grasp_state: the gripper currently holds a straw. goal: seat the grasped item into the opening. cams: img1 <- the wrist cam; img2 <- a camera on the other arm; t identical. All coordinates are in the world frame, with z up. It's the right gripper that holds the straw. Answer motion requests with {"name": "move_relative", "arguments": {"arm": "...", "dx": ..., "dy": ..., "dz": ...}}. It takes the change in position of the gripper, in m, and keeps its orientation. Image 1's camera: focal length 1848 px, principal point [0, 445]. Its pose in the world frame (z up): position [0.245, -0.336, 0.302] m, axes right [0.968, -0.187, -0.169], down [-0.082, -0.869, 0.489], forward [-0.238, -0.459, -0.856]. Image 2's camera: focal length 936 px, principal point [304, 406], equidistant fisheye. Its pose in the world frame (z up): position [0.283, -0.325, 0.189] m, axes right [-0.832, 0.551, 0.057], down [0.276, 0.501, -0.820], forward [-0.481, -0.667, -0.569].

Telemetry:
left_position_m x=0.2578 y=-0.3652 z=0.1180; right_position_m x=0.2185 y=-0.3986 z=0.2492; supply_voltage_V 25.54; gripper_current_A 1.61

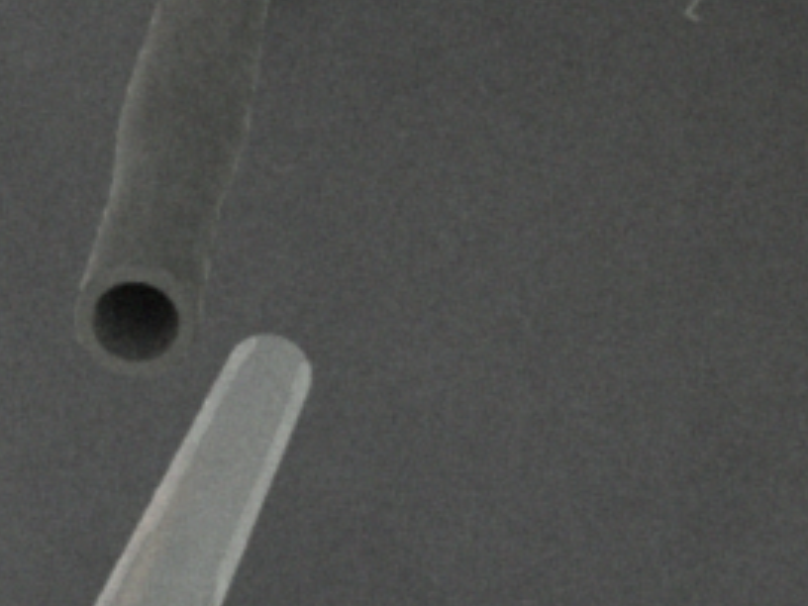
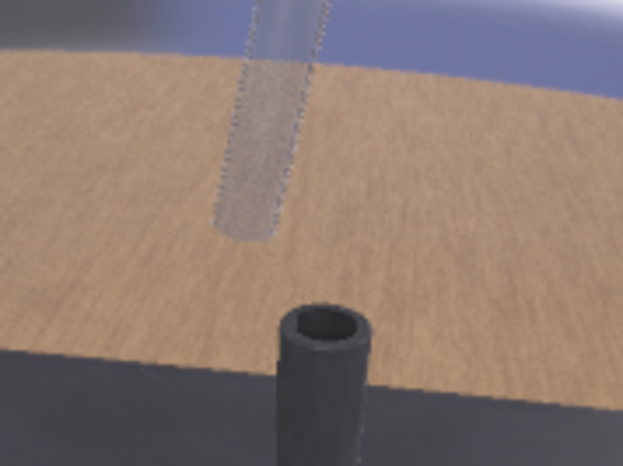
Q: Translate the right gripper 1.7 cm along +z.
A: {"name": "move_relative", "arguments": {"arm": "right", "dx": 0.0000, "dy": 0.0000, "dz": 0.0170}}
